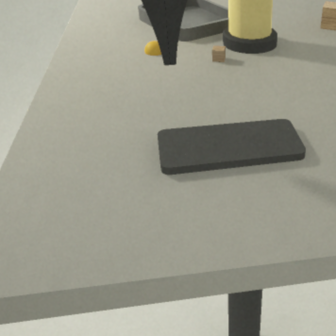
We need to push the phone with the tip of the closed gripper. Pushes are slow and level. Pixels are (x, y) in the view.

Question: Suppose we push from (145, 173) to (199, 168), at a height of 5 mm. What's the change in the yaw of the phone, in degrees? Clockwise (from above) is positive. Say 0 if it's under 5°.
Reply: -12
